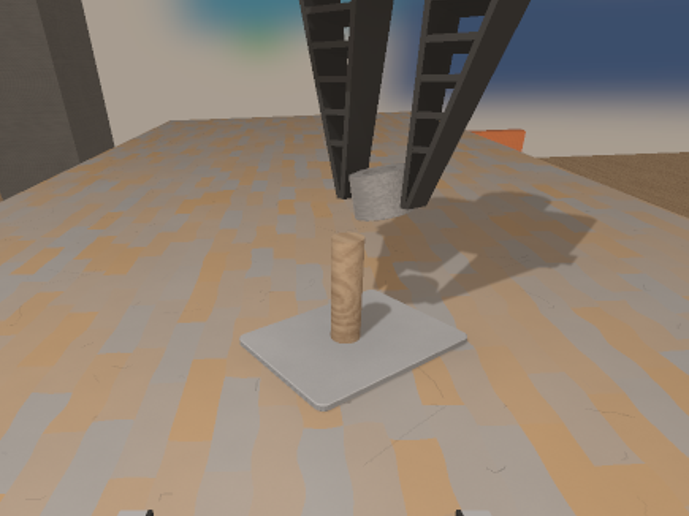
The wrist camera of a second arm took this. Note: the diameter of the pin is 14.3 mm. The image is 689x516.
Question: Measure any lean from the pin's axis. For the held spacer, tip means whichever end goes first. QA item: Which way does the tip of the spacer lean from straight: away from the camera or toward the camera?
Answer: The tip leans 4° toward the camera.
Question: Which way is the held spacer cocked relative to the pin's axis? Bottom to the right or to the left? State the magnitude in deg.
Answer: right, 10°
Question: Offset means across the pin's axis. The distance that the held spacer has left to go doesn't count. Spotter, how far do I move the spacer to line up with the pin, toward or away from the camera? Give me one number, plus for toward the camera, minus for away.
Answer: +21.5 mm
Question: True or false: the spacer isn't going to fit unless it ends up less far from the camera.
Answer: True
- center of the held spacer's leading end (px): (384, 213)
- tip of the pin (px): (348, 237)
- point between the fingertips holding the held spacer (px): (380, 202)
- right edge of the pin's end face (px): (364, 237)
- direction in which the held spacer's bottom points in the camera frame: [0.20, 0.87, 0.45]
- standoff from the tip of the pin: 4.5 mm
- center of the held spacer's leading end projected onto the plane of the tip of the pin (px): (383, 222)
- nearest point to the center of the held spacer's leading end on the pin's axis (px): (348, 227)
